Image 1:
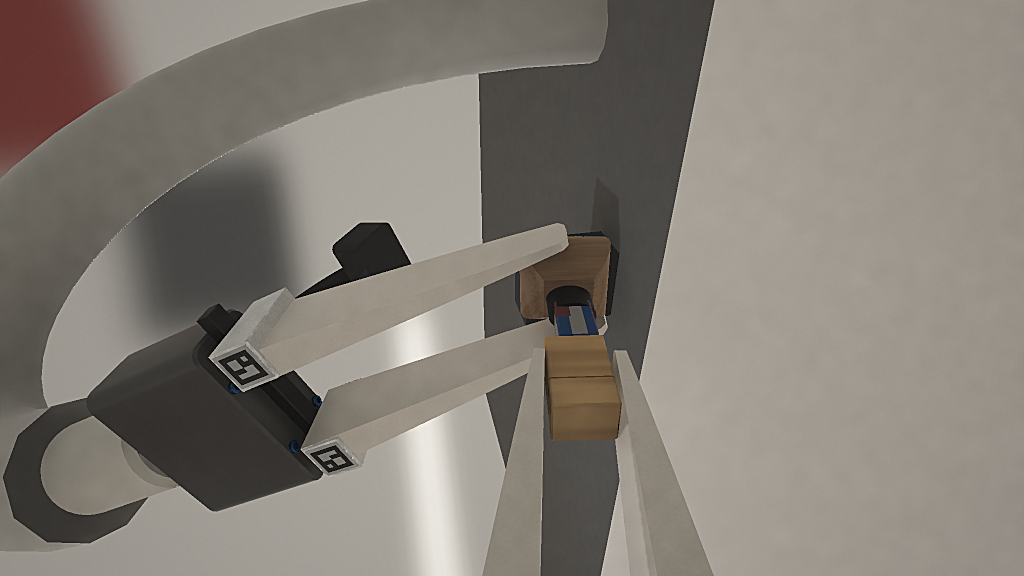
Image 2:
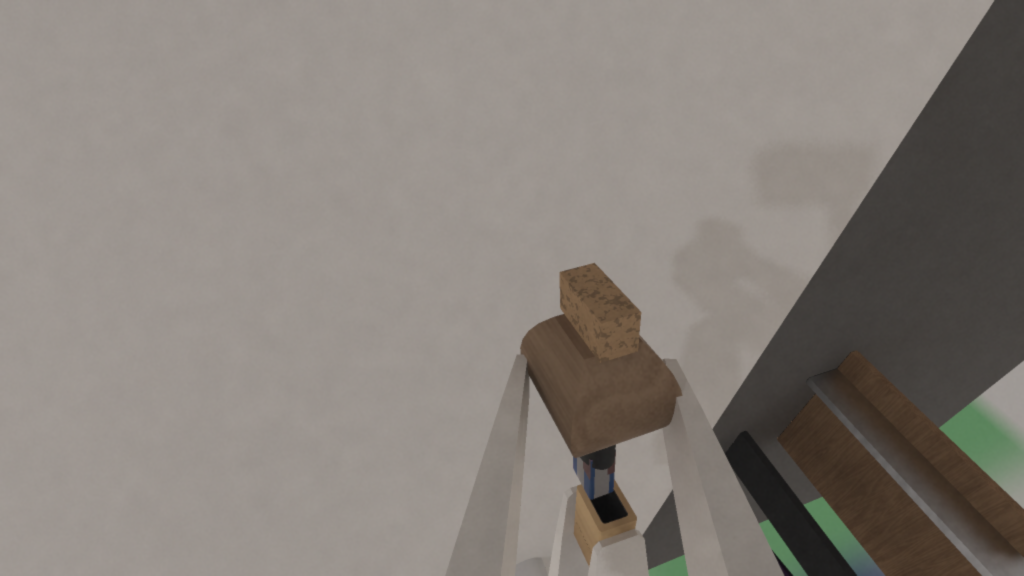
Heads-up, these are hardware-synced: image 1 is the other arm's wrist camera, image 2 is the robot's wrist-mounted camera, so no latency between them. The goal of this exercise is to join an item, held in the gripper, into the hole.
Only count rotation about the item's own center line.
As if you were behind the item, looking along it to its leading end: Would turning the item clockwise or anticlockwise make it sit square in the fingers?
Clockwise

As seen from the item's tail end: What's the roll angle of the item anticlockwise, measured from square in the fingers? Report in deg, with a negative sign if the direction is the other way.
+24

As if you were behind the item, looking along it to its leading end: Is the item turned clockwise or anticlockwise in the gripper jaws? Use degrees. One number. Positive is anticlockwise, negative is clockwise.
+24

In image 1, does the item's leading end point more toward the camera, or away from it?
Toward
